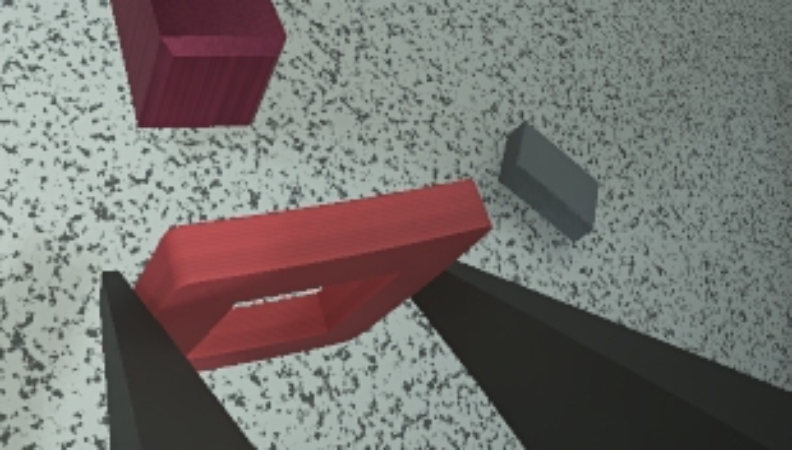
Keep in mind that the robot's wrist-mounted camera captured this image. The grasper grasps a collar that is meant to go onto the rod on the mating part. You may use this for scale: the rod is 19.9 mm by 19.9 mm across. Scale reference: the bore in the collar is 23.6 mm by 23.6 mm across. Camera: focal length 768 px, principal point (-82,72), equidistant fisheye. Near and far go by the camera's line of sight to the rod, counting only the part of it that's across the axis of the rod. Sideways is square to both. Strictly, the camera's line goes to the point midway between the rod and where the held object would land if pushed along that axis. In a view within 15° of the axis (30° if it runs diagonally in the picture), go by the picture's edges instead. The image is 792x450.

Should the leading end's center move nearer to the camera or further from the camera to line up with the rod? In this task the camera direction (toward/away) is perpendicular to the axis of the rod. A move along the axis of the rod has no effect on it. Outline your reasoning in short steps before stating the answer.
Leading end at (276,274), rod at (213,93)
Gap along the axis ≈ 29.0 mm
Pushed straight on, it lands at (230,110)
Its miss has a component of 21.3 px further from the camera
Scale that way ≈ 4.05 px/mm
Offset = 21.3 / 4.05 = 5.3 mm
Answer: Nearer
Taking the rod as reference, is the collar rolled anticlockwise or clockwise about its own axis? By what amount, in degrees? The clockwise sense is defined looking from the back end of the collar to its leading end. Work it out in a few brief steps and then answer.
Across its leading end, its midline runs from (126,297) to (402,250)
Matched to the rod, that would run from (126,297) to (402,250)
So it's rolled about 0°
Answer: 0°
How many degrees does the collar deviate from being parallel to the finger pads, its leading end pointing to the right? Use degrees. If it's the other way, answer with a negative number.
-2
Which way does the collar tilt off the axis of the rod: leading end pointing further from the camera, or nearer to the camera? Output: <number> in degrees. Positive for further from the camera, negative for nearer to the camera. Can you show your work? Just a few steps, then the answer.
If it were straight, the collar would be seen about 65° from end-on
It's seen about 73° from end-on
Its back end leans 73 - 65 = 8° further from the camera, so its leading end points nearer to the camera
Answer: -8
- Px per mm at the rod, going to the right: 6.5
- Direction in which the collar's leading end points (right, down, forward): [-0.06, -0.80, 0.60]
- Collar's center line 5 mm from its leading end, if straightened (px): (284,307)
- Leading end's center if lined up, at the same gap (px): (259,261)
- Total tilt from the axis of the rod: 8°
